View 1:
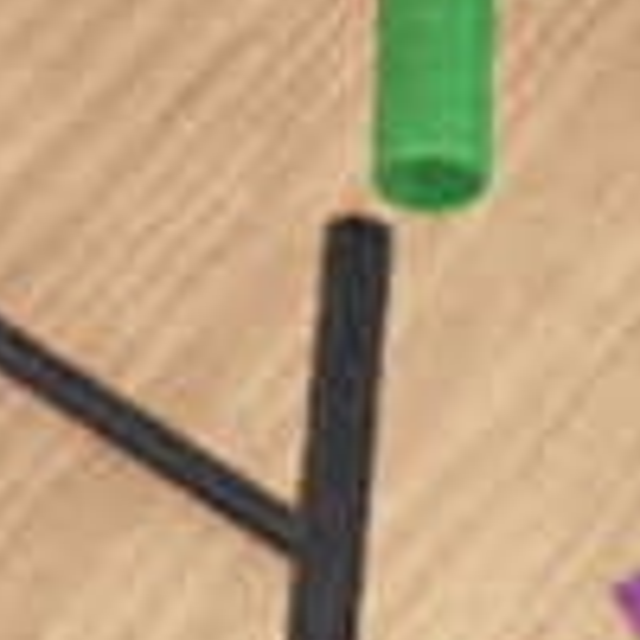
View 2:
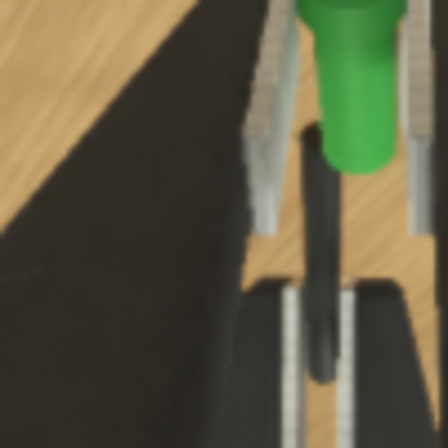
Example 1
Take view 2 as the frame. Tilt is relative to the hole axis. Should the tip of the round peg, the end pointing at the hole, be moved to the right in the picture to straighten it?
No
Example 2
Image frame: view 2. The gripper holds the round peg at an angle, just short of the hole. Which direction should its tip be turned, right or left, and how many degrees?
Left, 2.9 degrees
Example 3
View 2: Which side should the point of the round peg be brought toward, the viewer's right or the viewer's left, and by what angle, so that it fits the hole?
The viewer's left, 2.9°
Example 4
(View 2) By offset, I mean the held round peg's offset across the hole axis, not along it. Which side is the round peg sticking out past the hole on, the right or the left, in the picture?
left
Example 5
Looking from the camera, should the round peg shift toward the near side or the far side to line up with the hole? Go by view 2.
Near side
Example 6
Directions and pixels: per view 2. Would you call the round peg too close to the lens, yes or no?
No
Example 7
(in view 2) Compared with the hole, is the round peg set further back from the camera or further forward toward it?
Further back
